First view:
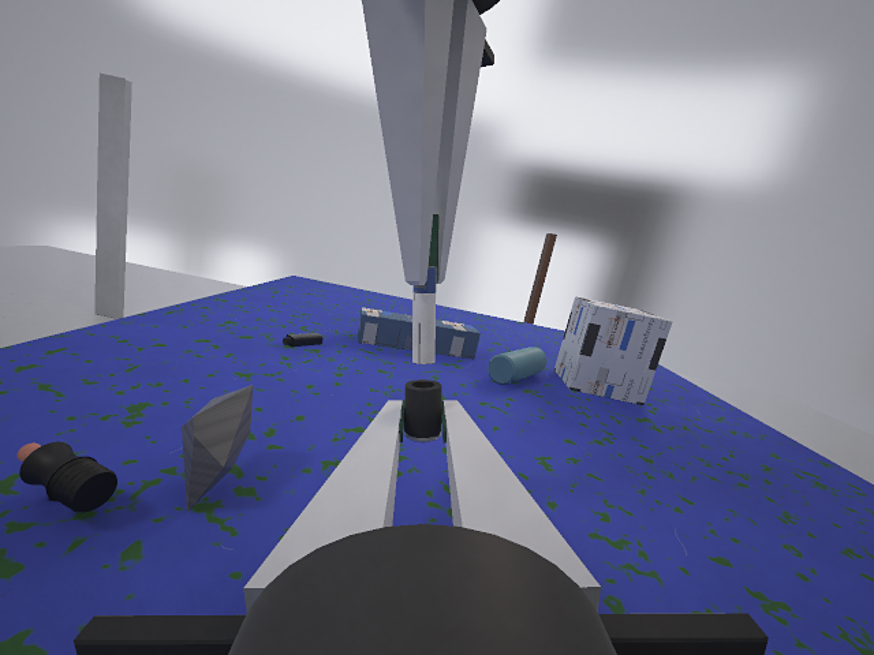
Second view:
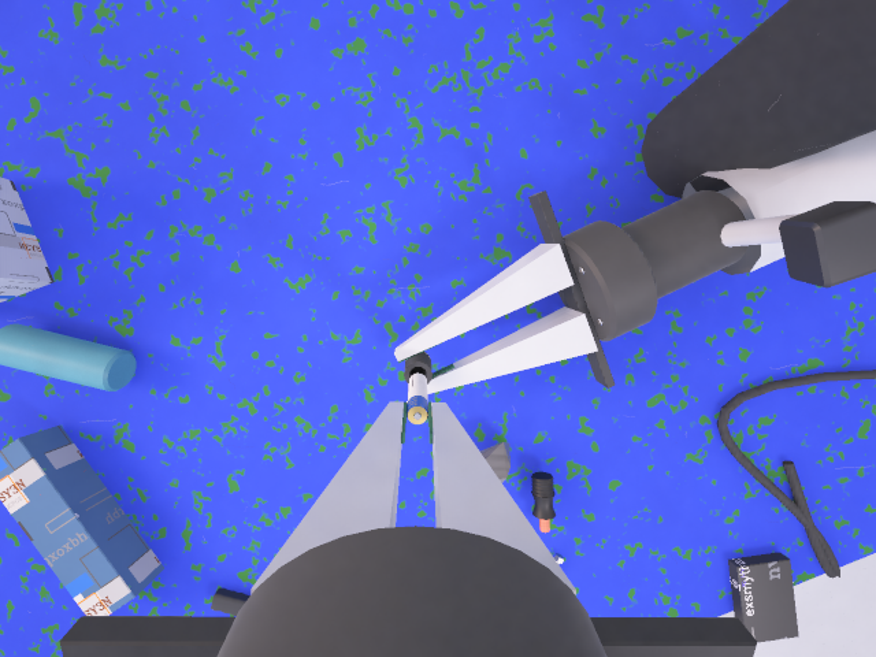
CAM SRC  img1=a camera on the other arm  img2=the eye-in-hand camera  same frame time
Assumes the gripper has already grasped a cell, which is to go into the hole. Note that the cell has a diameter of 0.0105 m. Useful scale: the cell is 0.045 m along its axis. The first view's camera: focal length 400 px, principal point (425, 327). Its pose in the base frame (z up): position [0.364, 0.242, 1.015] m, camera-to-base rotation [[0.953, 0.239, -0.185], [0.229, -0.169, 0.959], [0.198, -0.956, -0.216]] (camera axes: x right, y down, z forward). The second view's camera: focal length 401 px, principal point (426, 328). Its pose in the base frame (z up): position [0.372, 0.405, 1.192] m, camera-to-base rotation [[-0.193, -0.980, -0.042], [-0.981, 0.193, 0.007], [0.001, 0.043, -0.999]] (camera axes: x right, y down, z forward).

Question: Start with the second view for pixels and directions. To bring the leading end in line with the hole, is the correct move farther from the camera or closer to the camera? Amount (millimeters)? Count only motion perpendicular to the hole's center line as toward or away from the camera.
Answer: 0 mm
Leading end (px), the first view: (423, 362)
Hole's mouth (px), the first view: (423, 384)
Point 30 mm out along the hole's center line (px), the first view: (424, 320)
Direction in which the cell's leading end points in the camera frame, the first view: [-0.01, 0.99, 0.15]
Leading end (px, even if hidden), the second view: (418, 381)
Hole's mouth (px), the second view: (418, 375)
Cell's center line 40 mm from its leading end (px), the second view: (417, 411)
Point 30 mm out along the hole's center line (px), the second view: (417, 394)
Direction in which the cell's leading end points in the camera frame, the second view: [-0.01, -0.24, 0.97]
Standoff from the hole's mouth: 11 mm
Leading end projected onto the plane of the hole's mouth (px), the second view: (418, 375)
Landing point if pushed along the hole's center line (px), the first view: (423, 384)
